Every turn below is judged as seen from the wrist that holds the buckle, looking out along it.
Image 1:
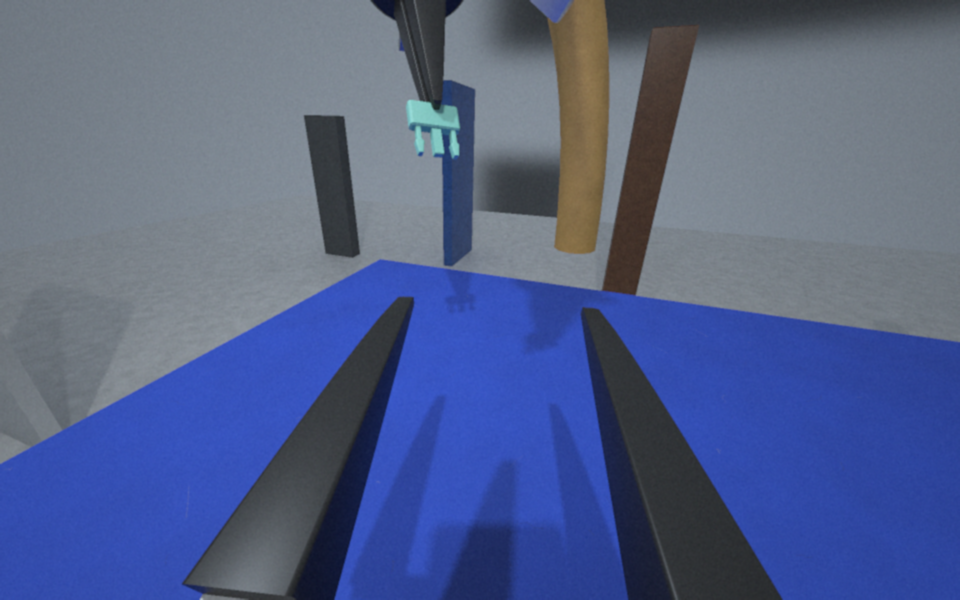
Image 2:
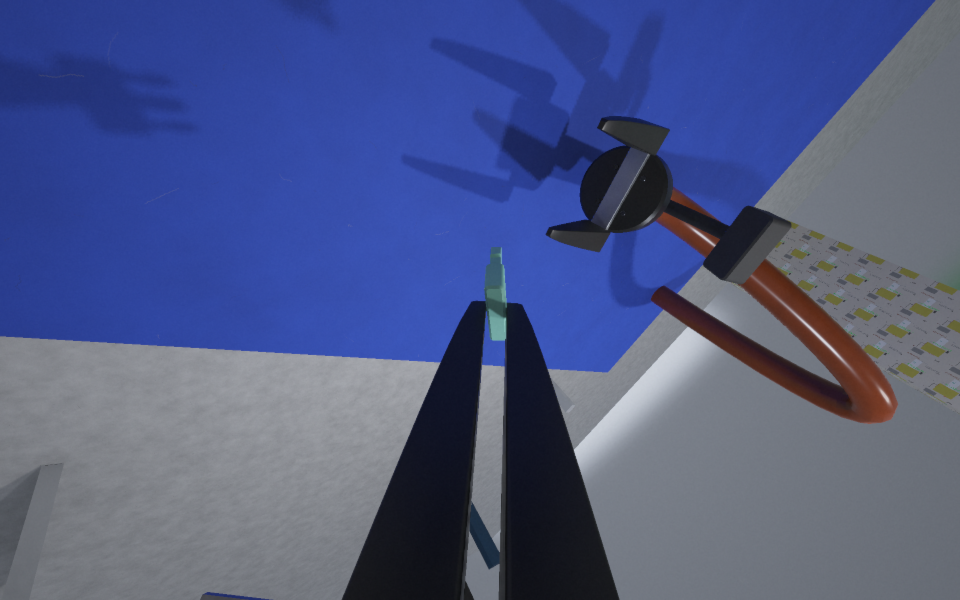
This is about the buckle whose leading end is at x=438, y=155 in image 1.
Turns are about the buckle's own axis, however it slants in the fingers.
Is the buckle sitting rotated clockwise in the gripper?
No
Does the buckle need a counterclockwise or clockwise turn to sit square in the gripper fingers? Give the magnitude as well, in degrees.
7° clockwise
